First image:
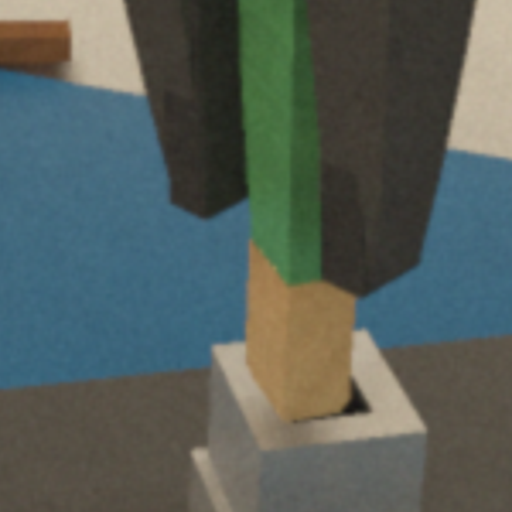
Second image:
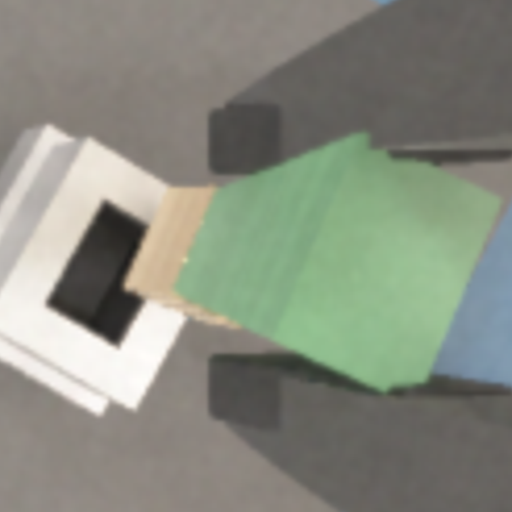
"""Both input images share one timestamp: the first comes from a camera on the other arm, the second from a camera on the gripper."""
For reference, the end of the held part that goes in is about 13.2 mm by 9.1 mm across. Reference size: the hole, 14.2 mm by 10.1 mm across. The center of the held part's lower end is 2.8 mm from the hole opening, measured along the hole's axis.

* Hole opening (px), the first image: (316, 387)
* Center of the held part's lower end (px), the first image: (295, 395)
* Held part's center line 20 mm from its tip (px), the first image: (302, 258)
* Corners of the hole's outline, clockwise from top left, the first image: (265, 363), (337, 355), (368, 411), (294, 420)
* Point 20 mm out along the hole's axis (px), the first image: (324, 253)
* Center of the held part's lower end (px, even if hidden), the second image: (172, 252)
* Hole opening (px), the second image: (111, 274)
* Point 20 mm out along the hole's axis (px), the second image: (161, 279)
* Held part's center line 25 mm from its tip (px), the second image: (244, 258)
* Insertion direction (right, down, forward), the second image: [-0.15, 0.00, 0.99]
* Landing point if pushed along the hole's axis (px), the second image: (165, 252)
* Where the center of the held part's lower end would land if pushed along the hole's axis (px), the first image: (294, 414)
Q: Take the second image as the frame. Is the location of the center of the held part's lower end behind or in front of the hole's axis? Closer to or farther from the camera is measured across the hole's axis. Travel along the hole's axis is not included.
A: Behind
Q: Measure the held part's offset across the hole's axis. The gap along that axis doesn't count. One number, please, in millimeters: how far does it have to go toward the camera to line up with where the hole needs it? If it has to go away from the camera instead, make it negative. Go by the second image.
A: +6.7 mm
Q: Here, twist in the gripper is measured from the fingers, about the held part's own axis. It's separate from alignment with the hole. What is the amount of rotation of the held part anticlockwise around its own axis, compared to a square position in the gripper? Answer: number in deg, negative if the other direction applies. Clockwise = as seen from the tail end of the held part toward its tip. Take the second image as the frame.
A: -24
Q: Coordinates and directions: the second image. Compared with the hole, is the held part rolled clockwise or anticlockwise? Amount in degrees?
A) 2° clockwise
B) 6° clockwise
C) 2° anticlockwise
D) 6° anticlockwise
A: D
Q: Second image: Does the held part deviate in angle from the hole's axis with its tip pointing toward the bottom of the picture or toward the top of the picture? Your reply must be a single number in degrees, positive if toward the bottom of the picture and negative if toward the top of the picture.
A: 0
